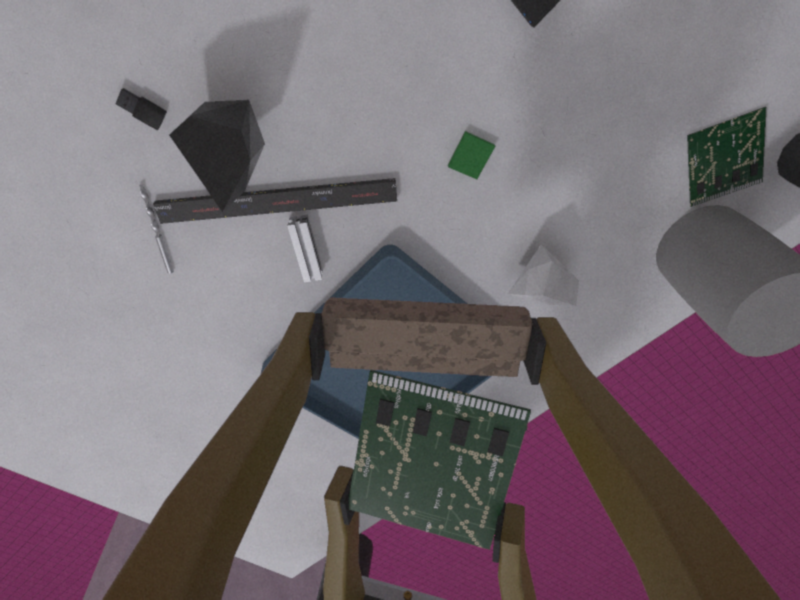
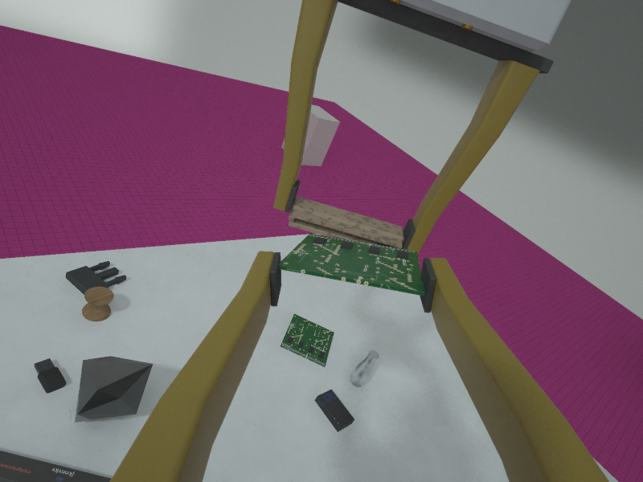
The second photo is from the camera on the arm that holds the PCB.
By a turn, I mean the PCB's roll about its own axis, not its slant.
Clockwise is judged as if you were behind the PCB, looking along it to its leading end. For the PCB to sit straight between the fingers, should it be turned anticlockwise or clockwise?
anticlockwise

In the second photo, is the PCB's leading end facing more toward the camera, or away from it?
away
